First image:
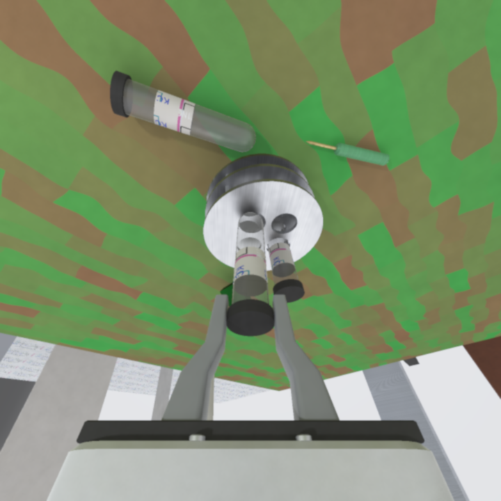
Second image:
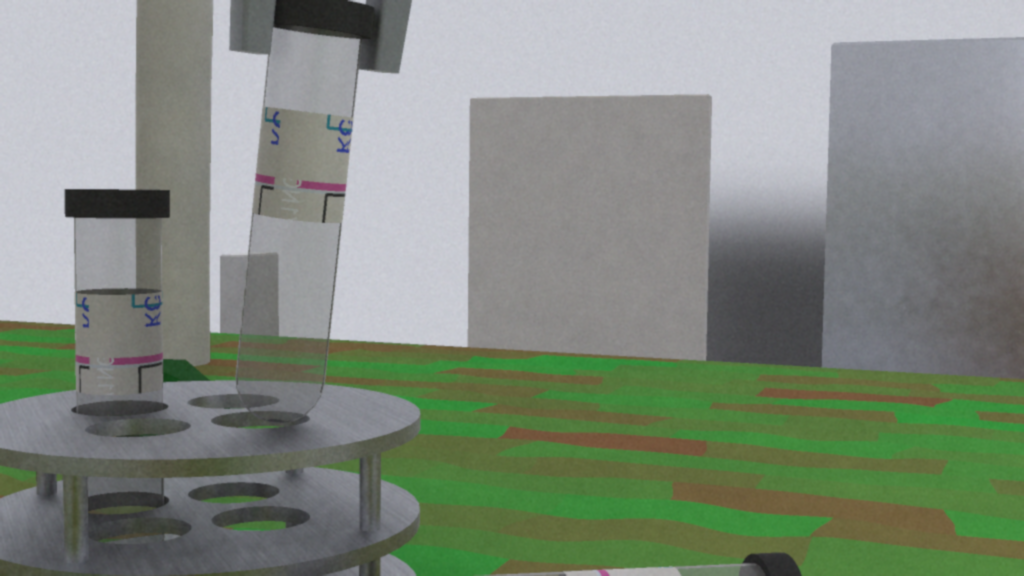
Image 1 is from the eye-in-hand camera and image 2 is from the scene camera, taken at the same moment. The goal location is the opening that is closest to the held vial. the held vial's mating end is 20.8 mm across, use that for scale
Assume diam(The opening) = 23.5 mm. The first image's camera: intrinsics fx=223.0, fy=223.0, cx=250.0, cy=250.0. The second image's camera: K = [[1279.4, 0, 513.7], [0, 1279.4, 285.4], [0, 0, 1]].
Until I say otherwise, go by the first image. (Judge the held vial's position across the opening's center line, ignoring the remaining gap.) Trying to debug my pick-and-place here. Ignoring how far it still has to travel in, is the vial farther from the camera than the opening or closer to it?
Closer

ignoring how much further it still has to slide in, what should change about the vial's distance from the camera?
make it farther

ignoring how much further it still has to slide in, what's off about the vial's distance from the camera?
it's too close

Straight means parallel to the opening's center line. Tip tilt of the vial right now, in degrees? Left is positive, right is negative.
-4°

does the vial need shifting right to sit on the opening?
yes

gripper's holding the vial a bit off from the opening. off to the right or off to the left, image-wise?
to the left

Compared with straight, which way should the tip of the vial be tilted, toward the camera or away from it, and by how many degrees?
Toward the camera, 6°

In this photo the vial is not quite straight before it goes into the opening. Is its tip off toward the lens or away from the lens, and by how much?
Away from the lens, 6°

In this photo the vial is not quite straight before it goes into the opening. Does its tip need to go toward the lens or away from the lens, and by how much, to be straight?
Toward the lens, 6°
